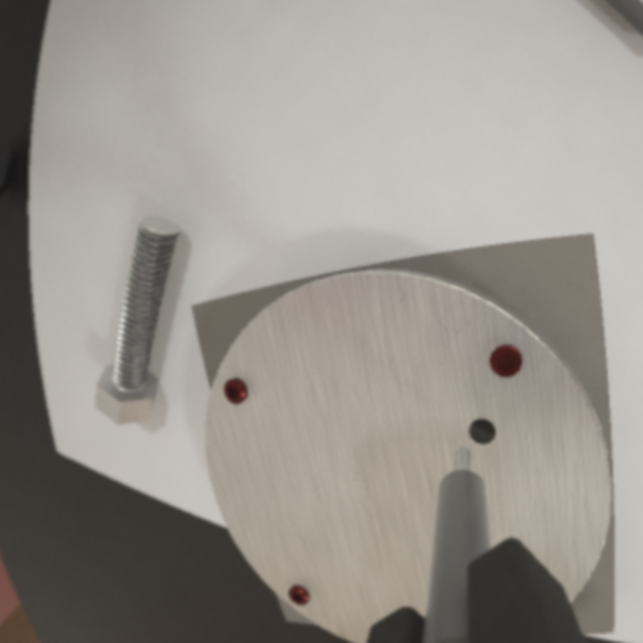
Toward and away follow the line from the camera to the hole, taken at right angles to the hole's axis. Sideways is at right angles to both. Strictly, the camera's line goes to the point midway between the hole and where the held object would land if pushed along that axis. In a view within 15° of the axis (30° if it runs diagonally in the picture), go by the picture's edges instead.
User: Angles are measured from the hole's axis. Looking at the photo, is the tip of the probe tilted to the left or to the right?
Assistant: To the left.
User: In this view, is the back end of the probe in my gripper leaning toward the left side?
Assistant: No
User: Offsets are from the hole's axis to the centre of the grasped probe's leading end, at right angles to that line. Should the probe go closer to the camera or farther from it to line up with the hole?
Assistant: Closer
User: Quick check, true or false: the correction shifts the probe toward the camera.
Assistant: True
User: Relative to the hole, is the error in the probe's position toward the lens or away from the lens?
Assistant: Away from the lens
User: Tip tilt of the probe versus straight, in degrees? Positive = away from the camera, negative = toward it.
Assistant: +5°
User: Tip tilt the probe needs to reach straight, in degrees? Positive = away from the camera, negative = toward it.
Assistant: -5°
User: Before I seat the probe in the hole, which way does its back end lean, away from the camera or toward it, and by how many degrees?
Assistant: Toward the camera, by 5 degrees.
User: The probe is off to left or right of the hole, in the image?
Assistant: Left
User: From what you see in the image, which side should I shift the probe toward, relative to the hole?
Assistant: The right
